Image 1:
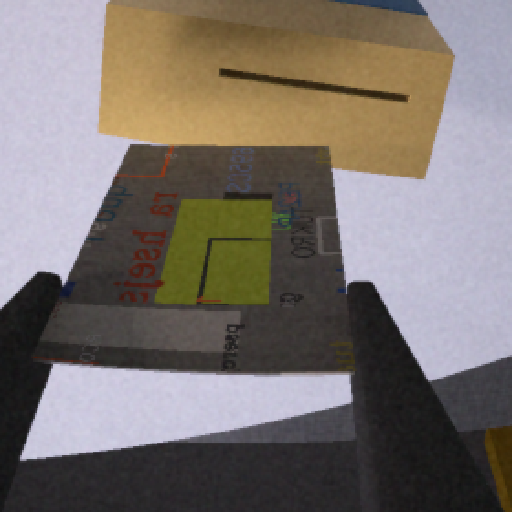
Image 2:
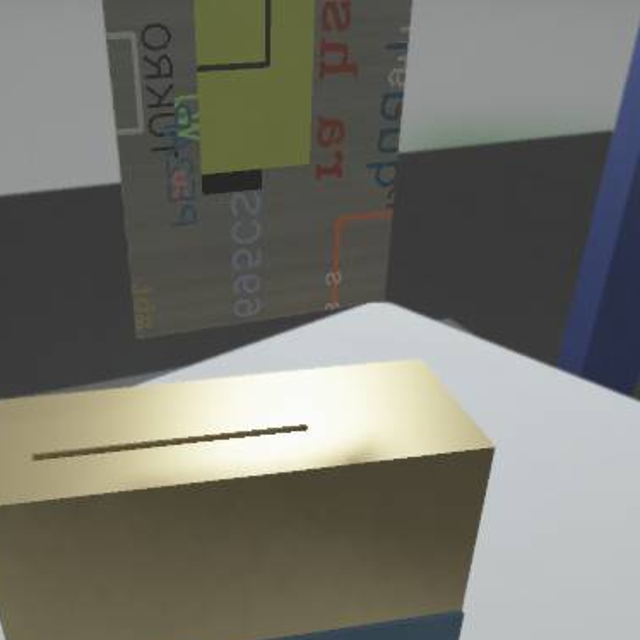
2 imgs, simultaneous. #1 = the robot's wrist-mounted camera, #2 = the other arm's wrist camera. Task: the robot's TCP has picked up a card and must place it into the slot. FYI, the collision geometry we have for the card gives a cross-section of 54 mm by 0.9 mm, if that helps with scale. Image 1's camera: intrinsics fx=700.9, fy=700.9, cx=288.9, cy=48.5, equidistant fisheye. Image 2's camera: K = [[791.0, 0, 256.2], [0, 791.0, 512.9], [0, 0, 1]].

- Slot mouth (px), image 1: (315, 86)
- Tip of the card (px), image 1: (228, 147)
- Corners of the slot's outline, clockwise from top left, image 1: (221, 68), (408, 95), (407, 102), (220, 75)
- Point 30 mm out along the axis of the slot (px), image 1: (320, 128)
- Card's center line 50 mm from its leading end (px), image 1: (209, 251)
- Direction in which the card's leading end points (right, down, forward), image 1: [0.00, -0.30, 0.95]
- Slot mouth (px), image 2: (173, 441)
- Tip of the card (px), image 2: (265, 318)
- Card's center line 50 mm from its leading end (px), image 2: (266, 35)
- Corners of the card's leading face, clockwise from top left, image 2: (143, 336), (376, 300), (378, 302), (144, 338)
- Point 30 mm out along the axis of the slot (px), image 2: (161, 297)
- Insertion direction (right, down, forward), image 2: [0.01, 0.80, 0.60]
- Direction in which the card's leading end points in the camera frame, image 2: [0.01, 0.80, 0.60]
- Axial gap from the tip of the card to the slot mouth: 18.3 mm
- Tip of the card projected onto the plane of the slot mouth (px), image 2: (265, 397)
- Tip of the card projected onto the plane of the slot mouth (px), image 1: (233, 120)
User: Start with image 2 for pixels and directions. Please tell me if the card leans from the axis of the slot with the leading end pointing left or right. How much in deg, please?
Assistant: 0°
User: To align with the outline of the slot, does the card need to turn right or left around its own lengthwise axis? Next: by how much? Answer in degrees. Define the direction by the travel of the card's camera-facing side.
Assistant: Left, 9°
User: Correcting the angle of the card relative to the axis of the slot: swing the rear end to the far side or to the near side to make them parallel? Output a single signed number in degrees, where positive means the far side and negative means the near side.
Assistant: 0
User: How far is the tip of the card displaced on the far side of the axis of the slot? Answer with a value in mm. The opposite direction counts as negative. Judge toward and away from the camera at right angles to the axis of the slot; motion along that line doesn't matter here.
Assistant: +17.2
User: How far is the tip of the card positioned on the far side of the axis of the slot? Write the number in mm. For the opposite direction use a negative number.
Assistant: +17.2
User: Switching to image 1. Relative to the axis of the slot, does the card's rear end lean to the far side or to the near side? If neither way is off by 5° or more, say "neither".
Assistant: neither
